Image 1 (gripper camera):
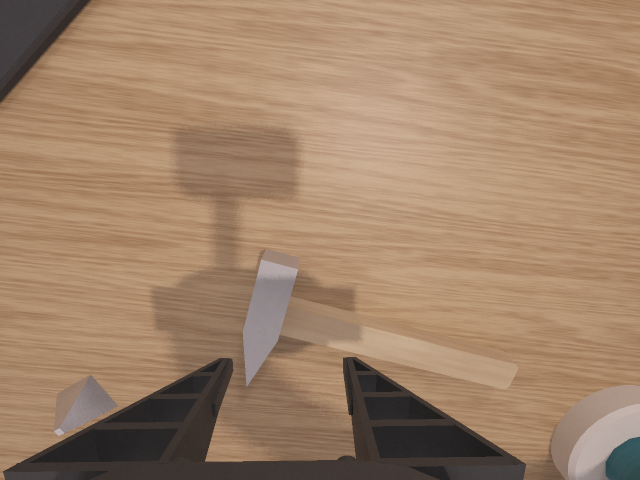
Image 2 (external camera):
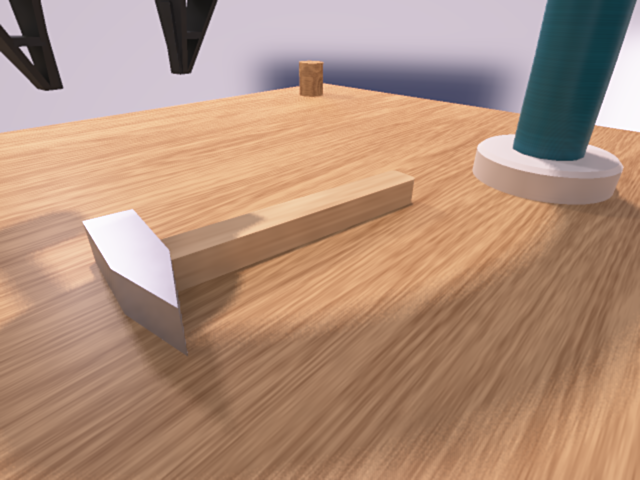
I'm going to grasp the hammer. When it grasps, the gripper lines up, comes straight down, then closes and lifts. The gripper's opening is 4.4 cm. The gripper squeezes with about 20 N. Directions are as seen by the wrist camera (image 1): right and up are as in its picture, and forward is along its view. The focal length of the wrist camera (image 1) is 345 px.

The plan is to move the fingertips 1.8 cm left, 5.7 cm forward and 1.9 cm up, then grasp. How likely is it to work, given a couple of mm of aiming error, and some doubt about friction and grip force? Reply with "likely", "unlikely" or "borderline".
likely

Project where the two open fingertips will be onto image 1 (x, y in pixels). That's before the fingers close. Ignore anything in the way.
(227, 294) and (304, 294)

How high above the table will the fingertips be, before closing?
1.8 cm

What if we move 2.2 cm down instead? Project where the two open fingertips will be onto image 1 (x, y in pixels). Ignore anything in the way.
(233, 418) and (342, 417)

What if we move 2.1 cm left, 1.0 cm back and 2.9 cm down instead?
(169, 453) and (288, 451)
